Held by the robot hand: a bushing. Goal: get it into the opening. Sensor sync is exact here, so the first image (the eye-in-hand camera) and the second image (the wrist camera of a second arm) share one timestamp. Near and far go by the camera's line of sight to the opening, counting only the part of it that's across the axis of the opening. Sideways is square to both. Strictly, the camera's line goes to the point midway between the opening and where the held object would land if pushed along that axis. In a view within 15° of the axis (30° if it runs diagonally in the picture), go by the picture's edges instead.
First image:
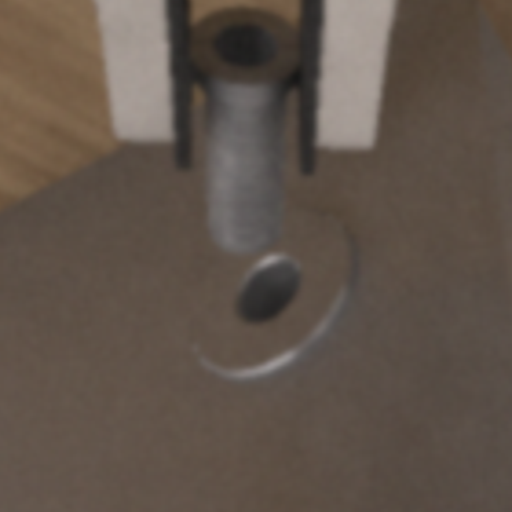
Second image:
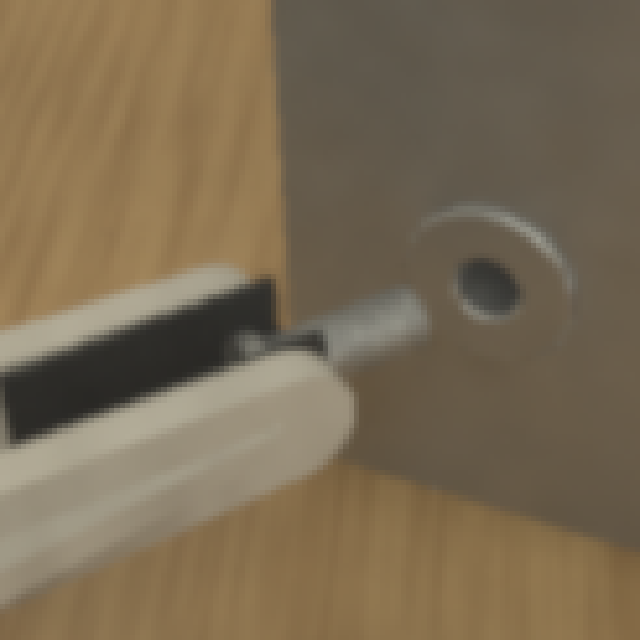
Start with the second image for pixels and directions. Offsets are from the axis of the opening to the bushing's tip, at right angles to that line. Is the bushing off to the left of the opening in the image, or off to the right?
It's off to the left.
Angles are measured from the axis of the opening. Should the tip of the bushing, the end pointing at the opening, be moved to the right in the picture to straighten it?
No
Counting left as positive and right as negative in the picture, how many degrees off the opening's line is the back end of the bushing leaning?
30°
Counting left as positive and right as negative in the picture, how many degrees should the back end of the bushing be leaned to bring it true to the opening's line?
-30°
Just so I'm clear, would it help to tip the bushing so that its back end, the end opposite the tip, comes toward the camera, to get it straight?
Yes
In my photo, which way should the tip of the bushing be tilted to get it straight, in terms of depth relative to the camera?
Away from the camera
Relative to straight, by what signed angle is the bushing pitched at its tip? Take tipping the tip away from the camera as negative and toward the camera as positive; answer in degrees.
+17°
